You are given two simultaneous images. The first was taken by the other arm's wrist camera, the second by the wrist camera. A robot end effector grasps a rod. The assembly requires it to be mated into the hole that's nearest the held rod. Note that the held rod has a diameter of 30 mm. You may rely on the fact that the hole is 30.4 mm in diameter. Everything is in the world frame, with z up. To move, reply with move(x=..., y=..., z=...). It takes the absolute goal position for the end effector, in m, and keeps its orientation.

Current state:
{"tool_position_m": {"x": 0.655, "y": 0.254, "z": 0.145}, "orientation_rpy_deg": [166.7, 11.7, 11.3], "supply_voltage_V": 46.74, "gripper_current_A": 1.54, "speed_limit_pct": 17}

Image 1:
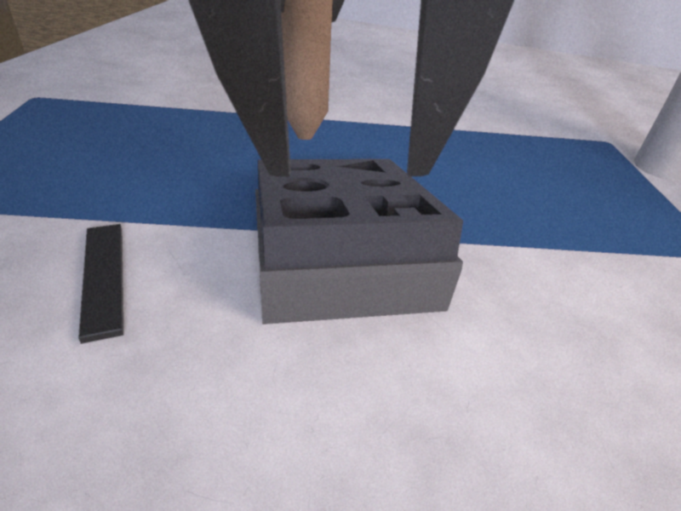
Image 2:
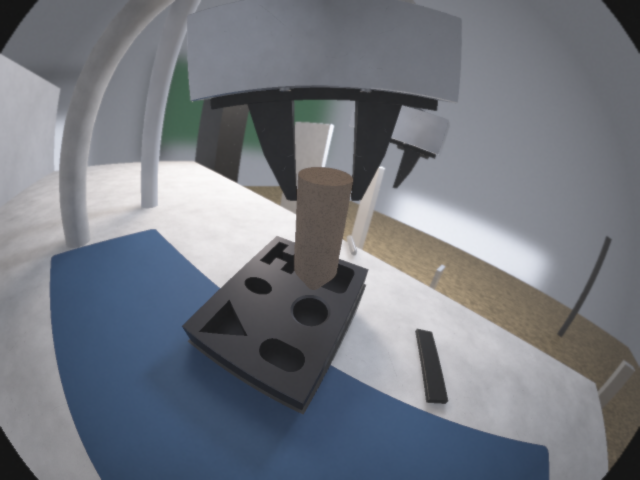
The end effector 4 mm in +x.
move(x=0.659, y=0.254, z=0.145)
